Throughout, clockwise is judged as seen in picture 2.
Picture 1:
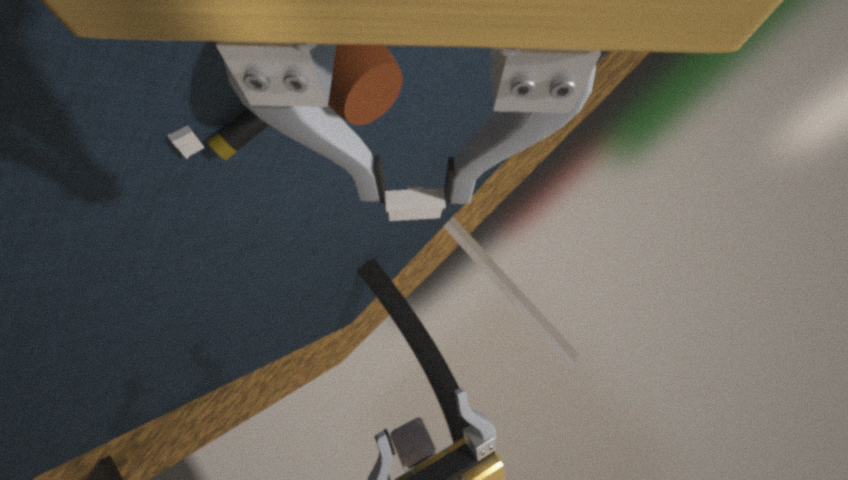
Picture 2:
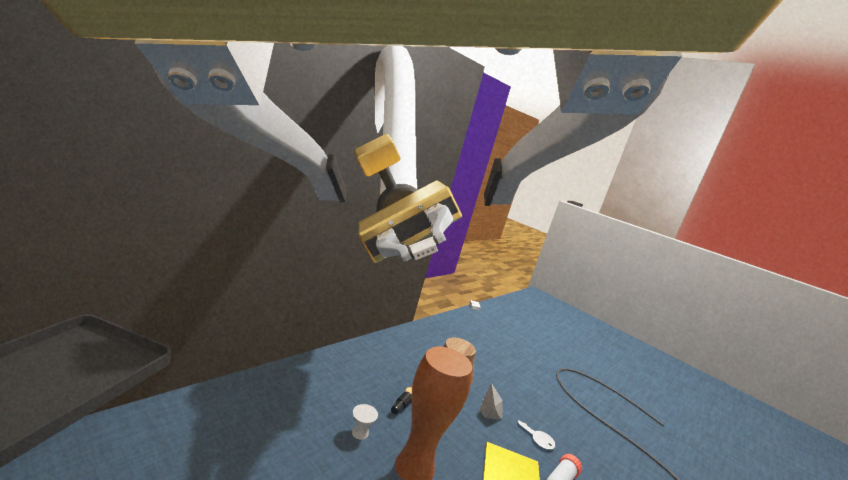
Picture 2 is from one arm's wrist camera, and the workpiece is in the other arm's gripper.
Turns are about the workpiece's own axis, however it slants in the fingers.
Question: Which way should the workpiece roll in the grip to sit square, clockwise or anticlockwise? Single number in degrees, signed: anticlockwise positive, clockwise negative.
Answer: 6

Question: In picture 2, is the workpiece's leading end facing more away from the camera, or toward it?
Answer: Toward

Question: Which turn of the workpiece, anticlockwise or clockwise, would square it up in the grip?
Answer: Anticlockwise
